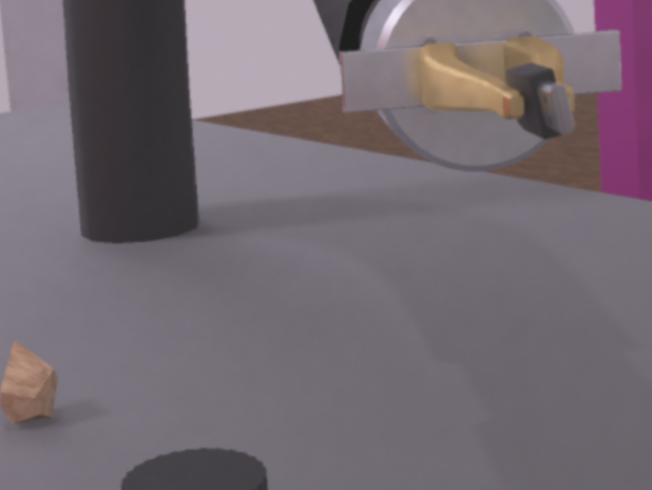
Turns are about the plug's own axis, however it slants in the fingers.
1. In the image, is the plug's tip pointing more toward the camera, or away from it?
Toward
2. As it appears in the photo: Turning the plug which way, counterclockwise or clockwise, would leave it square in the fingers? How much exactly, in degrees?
Clockwise, 11 degrees
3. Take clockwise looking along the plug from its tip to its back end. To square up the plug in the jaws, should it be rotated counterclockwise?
No
